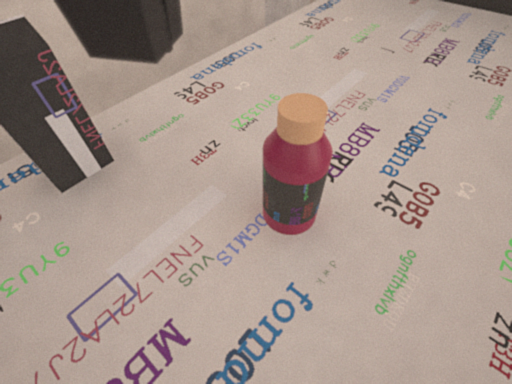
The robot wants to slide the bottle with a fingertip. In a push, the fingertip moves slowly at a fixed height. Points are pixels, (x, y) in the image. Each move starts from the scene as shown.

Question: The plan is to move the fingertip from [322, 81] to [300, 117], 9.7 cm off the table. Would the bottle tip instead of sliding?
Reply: Yes

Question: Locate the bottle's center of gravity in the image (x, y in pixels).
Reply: [293, 176]

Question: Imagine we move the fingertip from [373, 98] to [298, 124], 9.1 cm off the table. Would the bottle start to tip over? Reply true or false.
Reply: true
